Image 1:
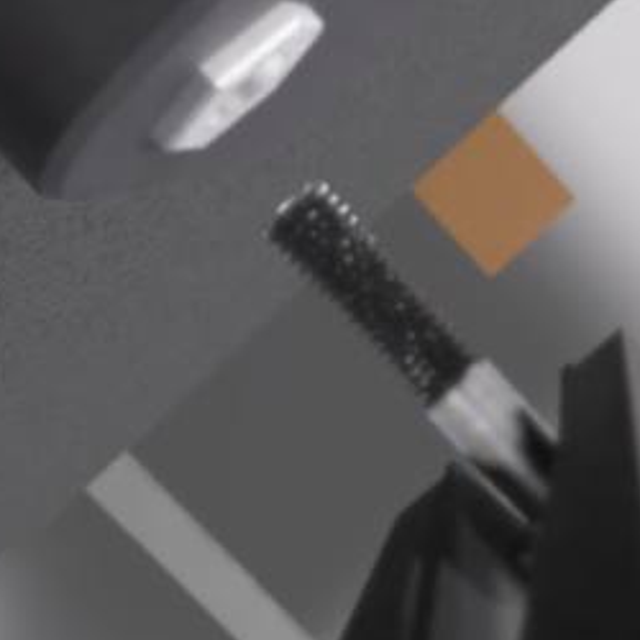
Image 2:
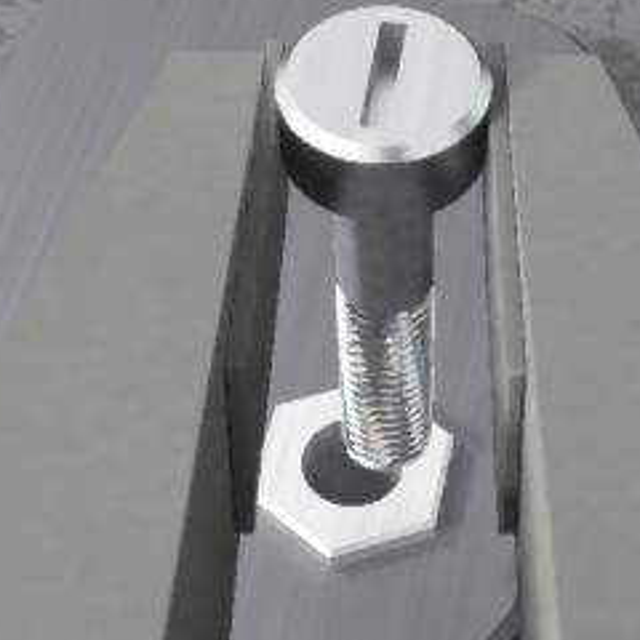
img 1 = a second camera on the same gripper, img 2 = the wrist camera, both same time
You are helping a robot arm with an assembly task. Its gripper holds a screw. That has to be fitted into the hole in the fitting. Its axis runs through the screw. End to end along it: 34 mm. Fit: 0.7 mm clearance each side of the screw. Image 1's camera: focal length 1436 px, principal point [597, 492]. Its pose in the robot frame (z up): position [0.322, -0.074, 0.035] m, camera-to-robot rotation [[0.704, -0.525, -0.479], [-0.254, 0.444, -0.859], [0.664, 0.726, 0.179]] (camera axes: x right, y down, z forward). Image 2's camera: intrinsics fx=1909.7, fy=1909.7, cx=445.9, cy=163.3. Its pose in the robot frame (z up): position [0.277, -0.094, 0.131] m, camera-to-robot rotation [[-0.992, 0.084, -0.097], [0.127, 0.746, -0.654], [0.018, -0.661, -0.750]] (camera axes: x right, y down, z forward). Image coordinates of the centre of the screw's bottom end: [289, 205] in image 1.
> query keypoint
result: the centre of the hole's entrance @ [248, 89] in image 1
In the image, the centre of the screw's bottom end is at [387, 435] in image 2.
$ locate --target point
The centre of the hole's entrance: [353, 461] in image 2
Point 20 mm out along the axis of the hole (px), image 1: [443, 302]
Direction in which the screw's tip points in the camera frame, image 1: [-0.66, -0.73, -0.18]
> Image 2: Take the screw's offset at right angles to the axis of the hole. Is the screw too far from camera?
No
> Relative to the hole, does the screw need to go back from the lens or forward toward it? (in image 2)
Back from the lens, 3.0 mm.
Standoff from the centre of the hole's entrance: 7.9 mm
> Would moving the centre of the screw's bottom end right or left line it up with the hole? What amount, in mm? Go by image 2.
2.3 mm left
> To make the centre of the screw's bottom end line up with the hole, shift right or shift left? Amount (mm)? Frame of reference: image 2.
2.3 mm left
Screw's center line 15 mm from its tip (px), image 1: [436, 364]
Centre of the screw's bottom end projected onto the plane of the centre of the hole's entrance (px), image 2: [387, 498]
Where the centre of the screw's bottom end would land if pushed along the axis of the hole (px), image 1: [209, 118]
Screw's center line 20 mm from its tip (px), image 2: [385, 244]
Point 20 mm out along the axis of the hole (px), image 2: [347, 286]
